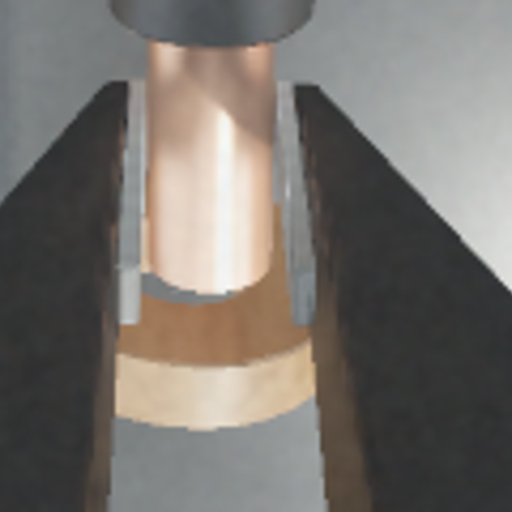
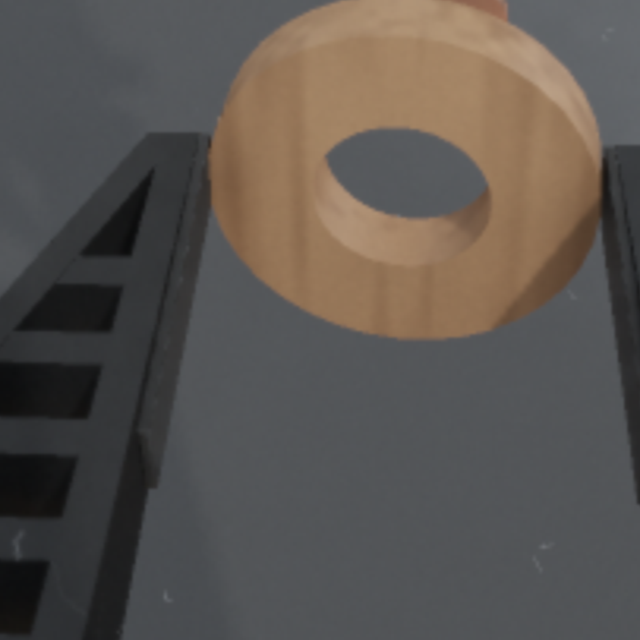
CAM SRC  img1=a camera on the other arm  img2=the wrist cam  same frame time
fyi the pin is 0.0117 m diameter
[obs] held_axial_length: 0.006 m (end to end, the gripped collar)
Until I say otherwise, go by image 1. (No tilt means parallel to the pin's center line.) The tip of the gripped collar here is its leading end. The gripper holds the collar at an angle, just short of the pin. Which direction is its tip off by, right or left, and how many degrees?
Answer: Right, 6 degrees

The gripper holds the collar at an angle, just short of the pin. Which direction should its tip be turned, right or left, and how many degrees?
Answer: Left, 6 degrees

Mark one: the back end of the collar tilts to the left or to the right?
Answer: left

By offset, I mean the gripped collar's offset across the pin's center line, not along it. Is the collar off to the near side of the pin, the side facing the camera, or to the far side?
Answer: far

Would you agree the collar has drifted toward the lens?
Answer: No

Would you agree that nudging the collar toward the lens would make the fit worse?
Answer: No

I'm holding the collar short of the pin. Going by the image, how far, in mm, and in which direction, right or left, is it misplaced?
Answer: 2.6 mm, left

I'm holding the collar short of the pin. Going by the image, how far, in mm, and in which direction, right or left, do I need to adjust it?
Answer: 2.6 mm, right

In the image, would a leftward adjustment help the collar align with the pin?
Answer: No
